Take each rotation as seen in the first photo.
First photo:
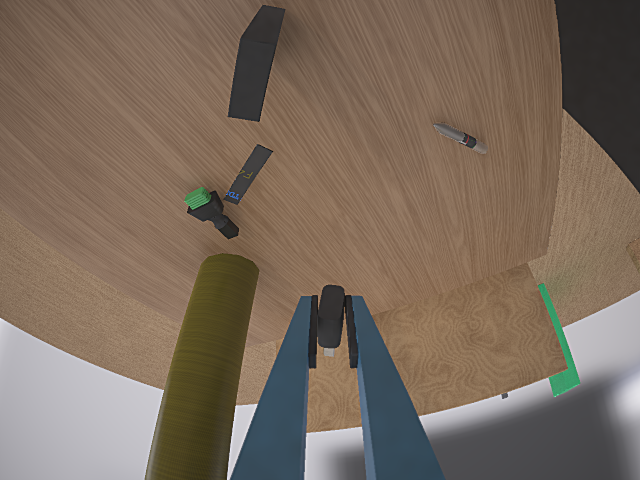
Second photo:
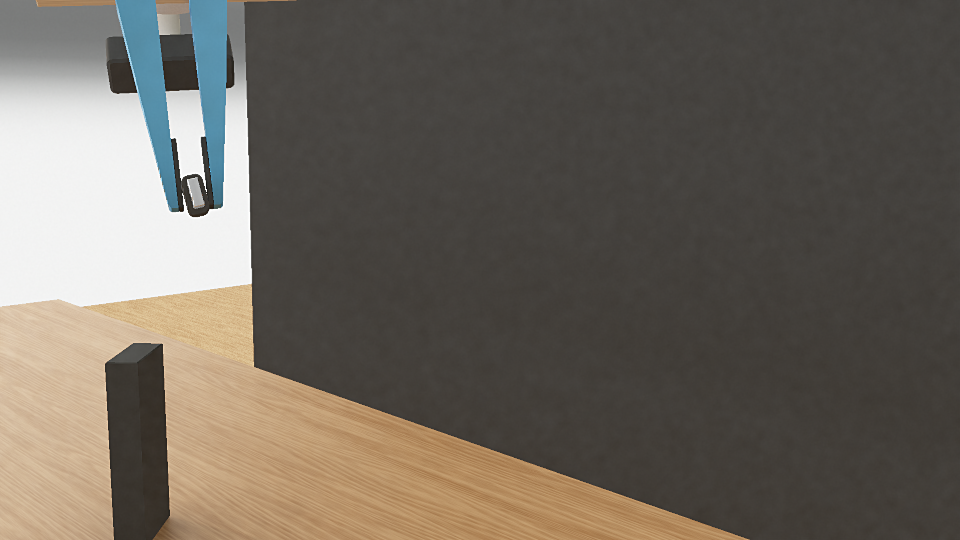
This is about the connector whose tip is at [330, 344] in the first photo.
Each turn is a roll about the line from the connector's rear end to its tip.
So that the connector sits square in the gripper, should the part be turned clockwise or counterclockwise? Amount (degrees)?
9 degrees counterclockwise
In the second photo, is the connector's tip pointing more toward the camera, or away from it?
Toward
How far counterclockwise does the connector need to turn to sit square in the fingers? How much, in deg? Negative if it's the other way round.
9
